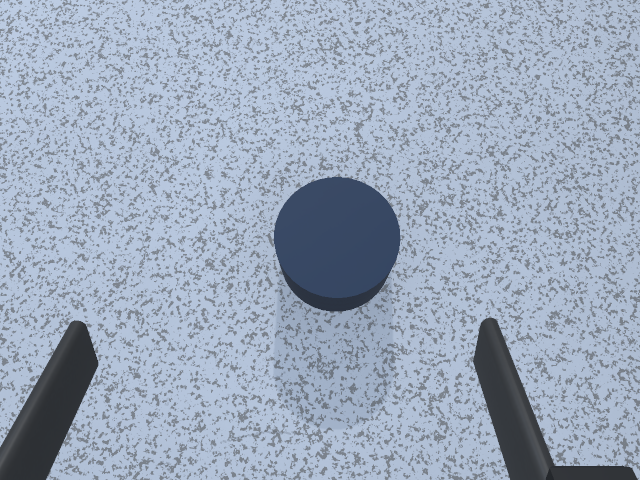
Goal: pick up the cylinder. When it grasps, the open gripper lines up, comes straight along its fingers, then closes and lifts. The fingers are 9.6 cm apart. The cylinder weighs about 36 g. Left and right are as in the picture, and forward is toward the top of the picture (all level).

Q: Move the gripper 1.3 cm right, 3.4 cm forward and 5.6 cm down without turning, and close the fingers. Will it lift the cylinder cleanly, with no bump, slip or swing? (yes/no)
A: yes
